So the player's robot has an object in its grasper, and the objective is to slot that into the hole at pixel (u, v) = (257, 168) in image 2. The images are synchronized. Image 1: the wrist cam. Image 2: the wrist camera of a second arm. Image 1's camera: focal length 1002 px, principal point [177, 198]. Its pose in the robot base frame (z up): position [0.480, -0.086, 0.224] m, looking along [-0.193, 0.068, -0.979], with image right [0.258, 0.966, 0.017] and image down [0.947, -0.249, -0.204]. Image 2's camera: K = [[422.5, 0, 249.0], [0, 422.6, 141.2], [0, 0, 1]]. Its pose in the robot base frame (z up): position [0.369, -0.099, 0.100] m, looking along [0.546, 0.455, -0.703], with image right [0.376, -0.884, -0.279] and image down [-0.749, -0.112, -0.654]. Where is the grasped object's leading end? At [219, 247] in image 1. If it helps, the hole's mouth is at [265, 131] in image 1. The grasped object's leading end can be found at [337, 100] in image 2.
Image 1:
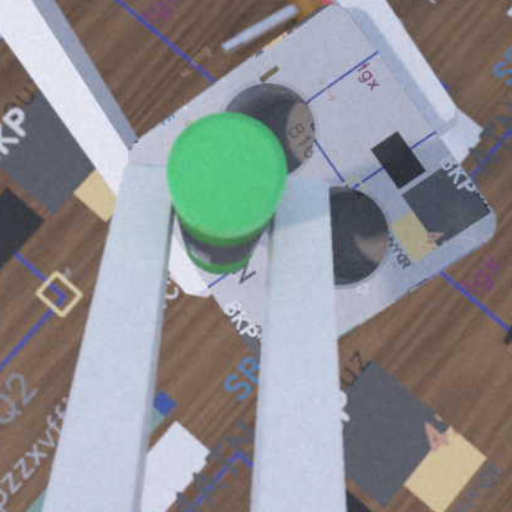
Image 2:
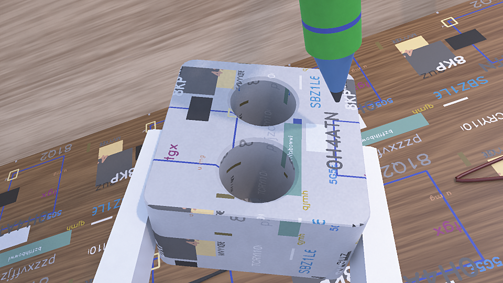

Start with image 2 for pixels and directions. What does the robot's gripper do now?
Tilt the object's tail end 14° to the right, pivoting on its leading end. Move the object 18.7 mm to the left and 19.0 mm nearer to the camera. Then guide it straight in.
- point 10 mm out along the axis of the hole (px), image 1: [258, 126]
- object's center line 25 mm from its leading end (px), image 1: [220, 235]
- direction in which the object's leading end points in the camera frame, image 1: [0.03, 0.14, 0.99]
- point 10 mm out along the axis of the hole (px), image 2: [259, 145]
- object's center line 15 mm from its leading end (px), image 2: [334, 56]
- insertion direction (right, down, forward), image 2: [-0.03, 0.66, 0.75]
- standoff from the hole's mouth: 12.4 mm
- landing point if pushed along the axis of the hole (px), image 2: [329, 130]
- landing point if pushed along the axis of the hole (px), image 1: [231, 246]
